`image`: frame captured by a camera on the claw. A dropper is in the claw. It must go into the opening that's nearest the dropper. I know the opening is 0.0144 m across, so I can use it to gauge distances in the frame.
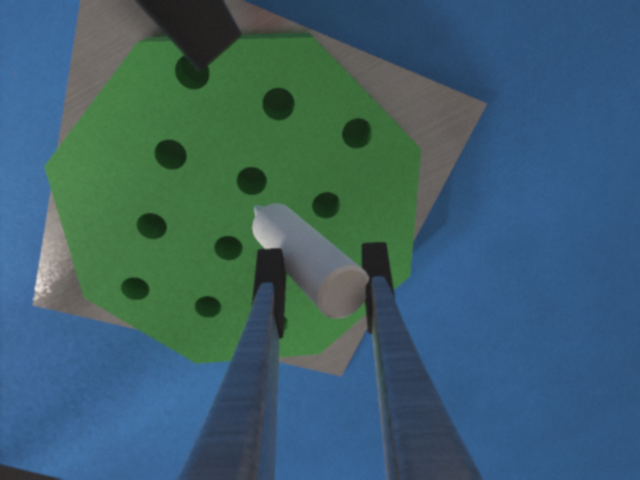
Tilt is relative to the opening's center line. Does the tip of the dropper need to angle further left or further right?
Further right
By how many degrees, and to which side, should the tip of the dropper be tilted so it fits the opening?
20° to the right
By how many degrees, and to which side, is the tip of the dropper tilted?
20° to the left
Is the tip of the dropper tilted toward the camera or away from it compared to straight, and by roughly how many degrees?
Away from the camera, 6°
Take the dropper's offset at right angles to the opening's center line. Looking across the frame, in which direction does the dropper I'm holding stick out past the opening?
To the right.
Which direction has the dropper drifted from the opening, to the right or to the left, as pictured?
It has drifted to the right.
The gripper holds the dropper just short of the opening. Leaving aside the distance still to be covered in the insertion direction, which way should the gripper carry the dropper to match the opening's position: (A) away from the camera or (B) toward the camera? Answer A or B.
A
